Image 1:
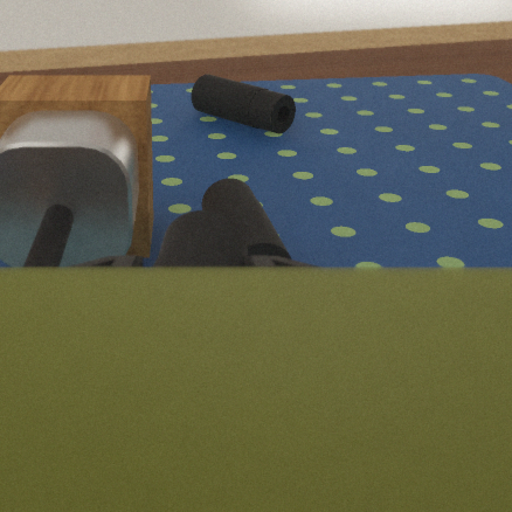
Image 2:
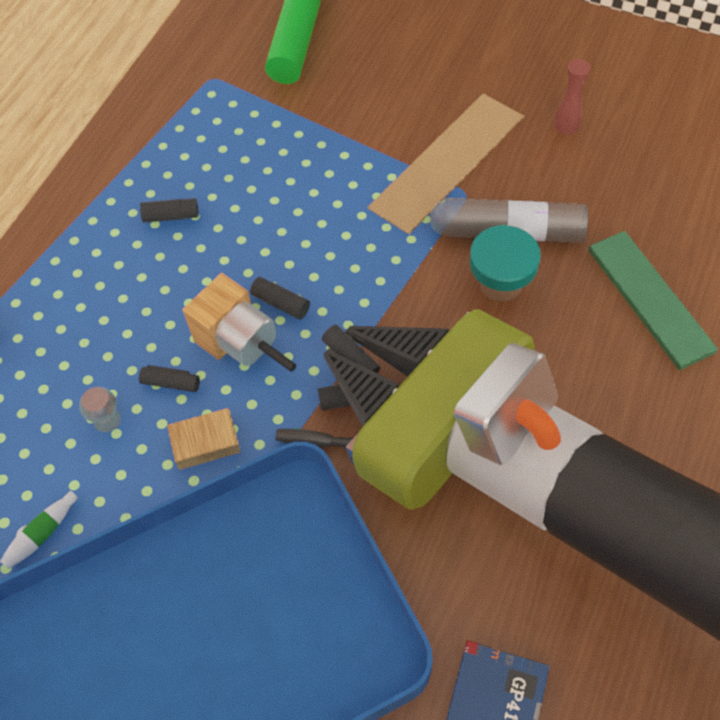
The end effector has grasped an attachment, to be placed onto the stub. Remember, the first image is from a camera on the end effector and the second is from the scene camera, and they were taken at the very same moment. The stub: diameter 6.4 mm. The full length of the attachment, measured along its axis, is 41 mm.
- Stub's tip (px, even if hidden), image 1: (35, 284)
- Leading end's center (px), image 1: (205, 246)
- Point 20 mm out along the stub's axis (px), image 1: (12, 345)
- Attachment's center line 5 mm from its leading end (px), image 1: (201, 262)
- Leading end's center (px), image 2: (329, 332)
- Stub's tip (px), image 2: (294, 368)
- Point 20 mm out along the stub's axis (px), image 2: (317, 385)
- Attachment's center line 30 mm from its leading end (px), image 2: (360, 363)
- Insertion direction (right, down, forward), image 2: [-0.77, -0.54, 0.34]
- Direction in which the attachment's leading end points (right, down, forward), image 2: [-0.68, -0.67, 0.29]
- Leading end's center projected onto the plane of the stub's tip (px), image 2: (323, 328)
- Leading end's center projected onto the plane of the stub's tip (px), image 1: (204, 234)
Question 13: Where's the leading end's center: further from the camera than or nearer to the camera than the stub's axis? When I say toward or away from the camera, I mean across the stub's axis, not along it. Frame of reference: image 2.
Further
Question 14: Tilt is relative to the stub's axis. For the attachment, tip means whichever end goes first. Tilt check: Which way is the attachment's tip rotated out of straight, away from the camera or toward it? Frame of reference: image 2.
The tip is rotated 3° toward the camera.
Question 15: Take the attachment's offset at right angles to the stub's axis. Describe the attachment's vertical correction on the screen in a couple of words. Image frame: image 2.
Move it down
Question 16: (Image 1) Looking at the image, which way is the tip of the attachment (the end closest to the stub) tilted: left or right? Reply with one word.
right
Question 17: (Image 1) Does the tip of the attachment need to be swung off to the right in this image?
No.
